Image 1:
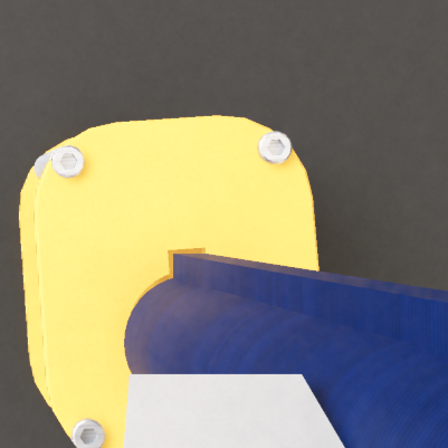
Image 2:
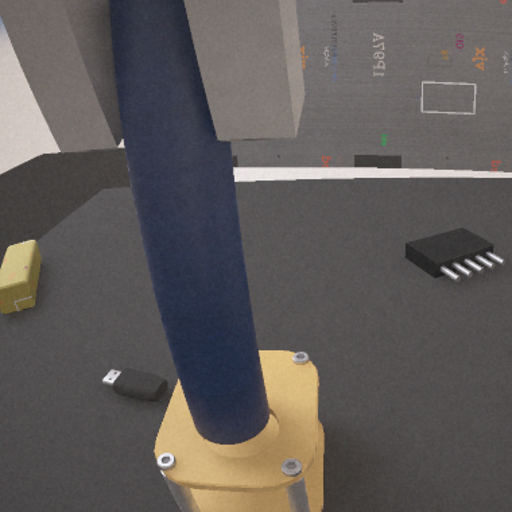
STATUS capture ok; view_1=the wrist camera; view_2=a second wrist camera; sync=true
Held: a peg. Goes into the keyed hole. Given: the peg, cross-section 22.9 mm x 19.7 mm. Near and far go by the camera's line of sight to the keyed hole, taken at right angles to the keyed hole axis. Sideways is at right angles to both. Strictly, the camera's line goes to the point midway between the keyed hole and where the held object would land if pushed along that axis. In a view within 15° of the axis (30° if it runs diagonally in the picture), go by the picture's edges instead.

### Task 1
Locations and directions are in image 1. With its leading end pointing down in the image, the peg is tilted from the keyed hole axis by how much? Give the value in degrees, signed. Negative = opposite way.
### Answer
0

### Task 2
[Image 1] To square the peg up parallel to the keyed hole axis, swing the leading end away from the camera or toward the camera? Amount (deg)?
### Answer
0 degrees

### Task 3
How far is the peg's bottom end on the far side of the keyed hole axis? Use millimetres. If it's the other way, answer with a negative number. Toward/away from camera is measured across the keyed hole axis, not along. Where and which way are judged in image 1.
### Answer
-1.2

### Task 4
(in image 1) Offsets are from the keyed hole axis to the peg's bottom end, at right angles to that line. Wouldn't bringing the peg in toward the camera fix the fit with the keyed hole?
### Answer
No

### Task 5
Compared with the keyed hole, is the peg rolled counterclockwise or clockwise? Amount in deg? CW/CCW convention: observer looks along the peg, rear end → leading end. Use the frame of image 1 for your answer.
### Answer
4 degrees clockwise

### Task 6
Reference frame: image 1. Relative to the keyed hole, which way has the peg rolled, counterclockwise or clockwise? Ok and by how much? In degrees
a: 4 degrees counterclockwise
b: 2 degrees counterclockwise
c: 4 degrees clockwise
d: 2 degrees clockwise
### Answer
c

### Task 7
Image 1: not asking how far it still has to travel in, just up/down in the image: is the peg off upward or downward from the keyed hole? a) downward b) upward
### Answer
a

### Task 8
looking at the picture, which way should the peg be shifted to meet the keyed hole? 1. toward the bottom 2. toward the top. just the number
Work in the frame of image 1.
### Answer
2
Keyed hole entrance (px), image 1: [193, 337]
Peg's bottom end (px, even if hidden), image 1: [189, 342]
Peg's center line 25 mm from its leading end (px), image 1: [239, 367]
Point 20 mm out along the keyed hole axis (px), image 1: [230, 355]
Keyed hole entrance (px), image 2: [240, 427]
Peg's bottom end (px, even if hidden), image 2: [232, 418]
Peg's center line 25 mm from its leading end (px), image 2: [212, 341]
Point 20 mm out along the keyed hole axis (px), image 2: [226, 370]
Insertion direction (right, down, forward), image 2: [0.01, 0.90, 0.43]
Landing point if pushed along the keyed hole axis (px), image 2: [235, 428]
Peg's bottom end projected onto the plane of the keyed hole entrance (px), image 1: [183, 339]
